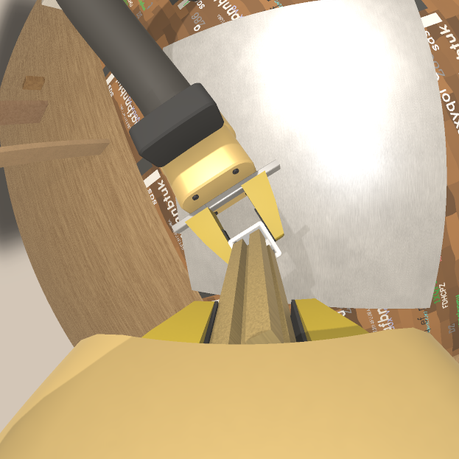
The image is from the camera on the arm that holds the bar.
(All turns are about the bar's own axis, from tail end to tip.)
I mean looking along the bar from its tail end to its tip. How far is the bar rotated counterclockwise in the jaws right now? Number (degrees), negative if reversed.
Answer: 30
